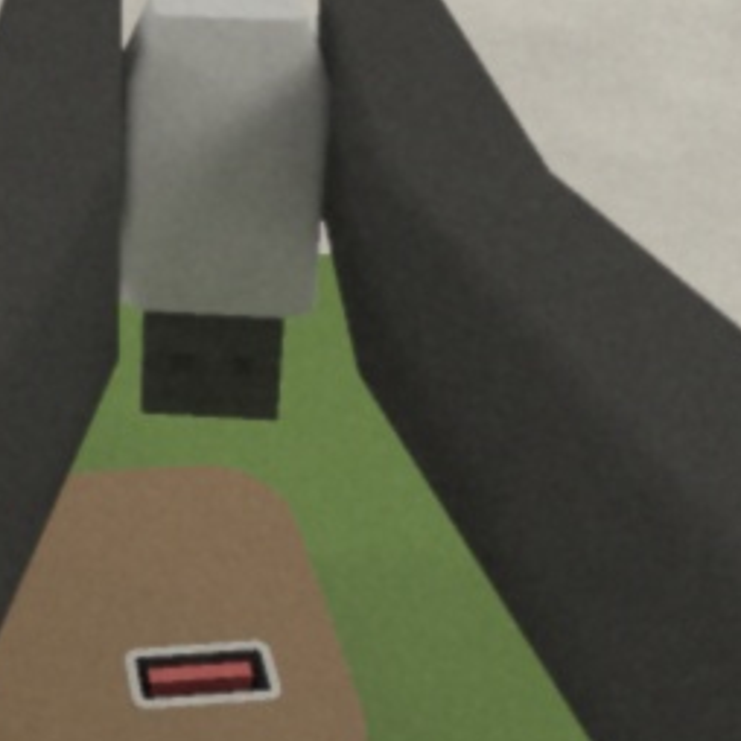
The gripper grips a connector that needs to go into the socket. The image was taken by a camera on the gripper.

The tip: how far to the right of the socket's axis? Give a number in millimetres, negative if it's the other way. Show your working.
Tip at (207, 402), socket at (202, 674)
Gap along the axis ≈ 29.1 mm
Pushed straight in, it lands at (197, 653)
Its miss has a component of 5.4 px left
Scale that way ≈ 10.75 px/mm
Offset = 5.4 / 10.75 = 0.5 mm
So: -0.5
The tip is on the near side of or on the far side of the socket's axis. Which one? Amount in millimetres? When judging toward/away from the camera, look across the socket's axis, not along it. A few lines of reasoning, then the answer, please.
Tip at (207, 402), socket at (202, 674)
Gap along the axis ≈ 29.1 mm
Pushed straight in, it lands at (197, 653)
Its miss has a component of 19.9 px to the far side
Scale that way ≈ 8.94 px/mm
Offset = 19.9 / 8.94 = 2.2 mm
So: 2.2 mm to the far side
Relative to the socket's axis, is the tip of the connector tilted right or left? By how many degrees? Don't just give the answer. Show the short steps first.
Tip at (207, 402)
30 mm back along its center line: (222, 97)
If it were straight, that would be at (219, 104)
The difference has a component of 3.0 px right
At about 12.21 px/mm, that's 3.0 / 12.21 = 0.2 mm
Its rear end leans asin(0.2 / 30) = 0° that way
So: 0°
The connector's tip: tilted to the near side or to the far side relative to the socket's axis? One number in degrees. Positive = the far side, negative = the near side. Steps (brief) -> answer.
If it were straight, the connector would be seen about 50° from end-on
It's seen about 52° from end-on
Its rear end leans 52 - 50 = 2° to the far side, so its tip points to the near side
So: -2
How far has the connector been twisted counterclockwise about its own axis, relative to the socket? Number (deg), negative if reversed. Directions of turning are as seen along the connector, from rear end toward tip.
-9
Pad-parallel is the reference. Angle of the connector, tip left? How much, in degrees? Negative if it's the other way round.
1
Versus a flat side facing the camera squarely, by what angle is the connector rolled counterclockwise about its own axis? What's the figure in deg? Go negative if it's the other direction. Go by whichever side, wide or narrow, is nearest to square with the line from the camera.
5
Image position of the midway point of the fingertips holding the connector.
(216, 72)
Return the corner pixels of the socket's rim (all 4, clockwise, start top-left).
(133, 657), (260, 648), (272, 691), (142, 700)
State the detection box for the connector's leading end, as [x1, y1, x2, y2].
[139, 382, 278, 423]
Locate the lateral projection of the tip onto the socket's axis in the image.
(212, 420)
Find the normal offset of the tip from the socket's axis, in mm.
2.3
